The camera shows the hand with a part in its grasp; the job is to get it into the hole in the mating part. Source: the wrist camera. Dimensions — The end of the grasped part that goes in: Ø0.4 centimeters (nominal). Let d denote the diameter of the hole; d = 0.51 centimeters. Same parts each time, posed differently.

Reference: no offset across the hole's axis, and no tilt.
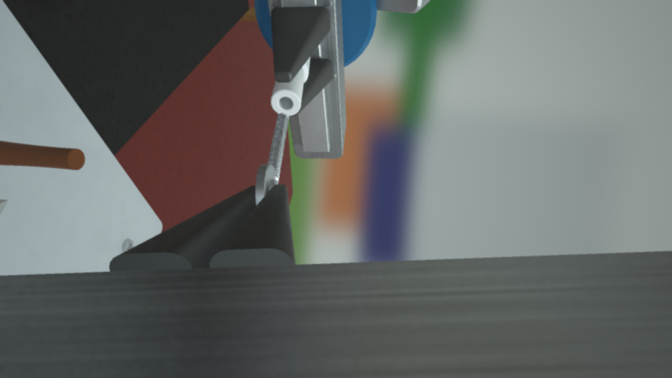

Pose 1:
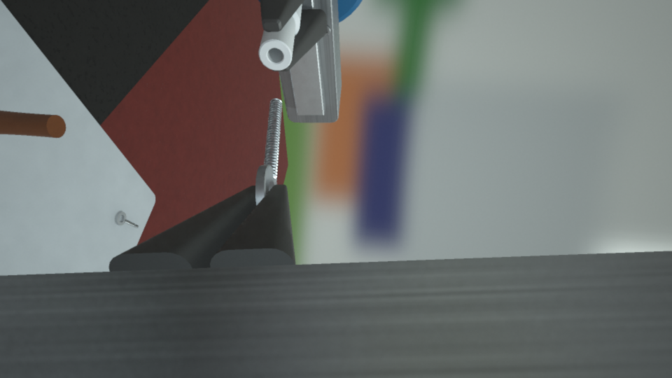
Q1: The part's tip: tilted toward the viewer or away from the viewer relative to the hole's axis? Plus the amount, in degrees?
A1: 5° toward

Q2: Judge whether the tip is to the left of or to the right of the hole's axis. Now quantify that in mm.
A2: 2.7 mm right
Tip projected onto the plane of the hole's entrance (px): x=279, y=82

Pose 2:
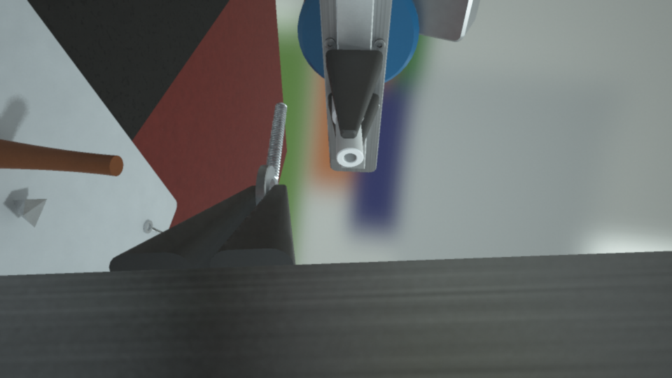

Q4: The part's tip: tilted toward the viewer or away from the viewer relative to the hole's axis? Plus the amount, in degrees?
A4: 0°

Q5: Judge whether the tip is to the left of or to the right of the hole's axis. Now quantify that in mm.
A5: 25.1 mm left
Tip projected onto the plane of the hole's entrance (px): x=281, y=106

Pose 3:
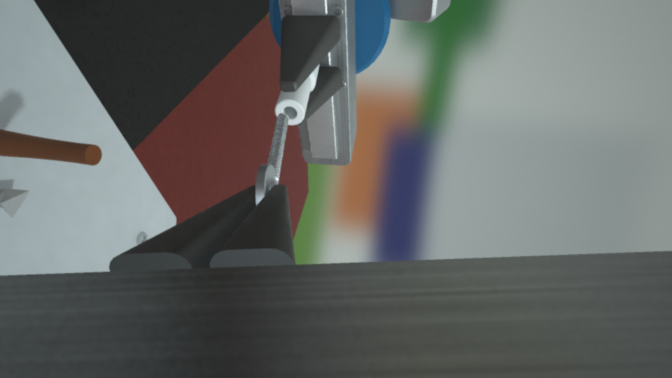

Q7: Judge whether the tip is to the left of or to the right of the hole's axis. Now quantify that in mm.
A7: 1.7 mm left
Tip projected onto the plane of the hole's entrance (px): x=286, y=106

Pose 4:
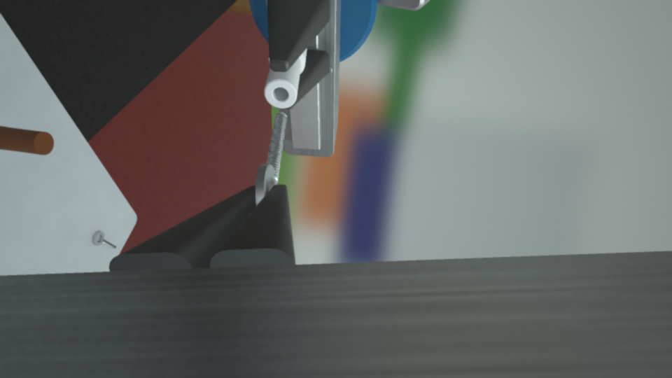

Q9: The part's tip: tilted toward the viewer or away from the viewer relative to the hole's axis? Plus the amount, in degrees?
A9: 0°

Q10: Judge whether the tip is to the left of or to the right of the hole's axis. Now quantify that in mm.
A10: 1.6 mm right
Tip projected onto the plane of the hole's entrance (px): x=282, y=112

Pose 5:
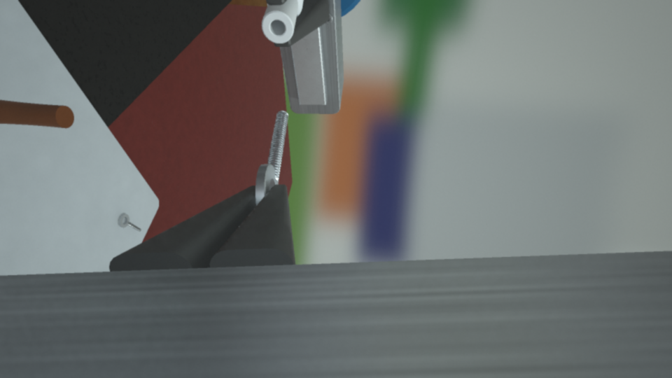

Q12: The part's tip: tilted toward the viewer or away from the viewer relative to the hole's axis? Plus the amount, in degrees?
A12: 0°

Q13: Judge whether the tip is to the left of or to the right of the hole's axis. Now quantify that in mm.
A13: 7.6 mm right
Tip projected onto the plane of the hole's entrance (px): x=288, y=83

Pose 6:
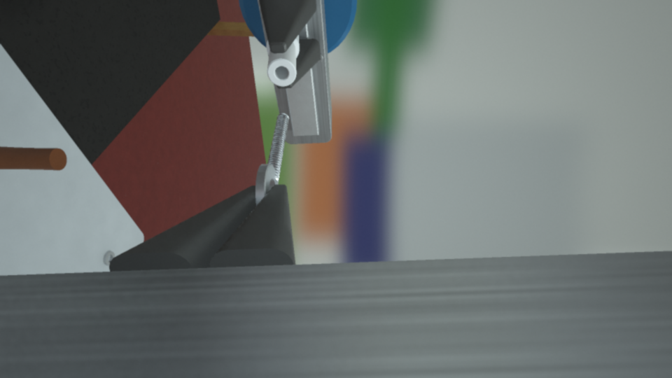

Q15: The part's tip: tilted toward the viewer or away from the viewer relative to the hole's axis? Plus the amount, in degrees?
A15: 3° toward

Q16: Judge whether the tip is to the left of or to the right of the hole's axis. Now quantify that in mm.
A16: 1.1 mm right
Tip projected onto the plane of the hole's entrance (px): x=284, y=88

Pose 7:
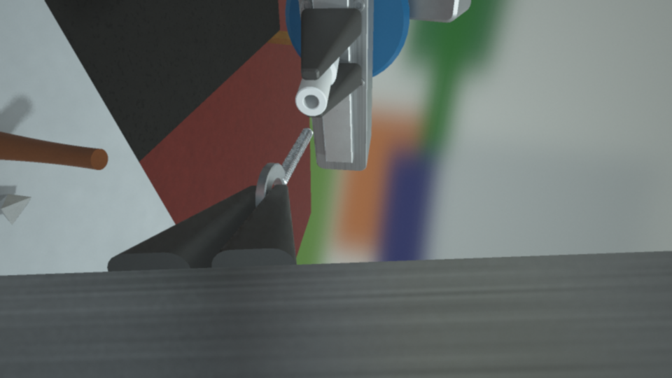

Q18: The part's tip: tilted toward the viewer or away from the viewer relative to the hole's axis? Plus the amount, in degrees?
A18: 3° away
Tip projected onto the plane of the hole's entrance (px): x=308, y=127
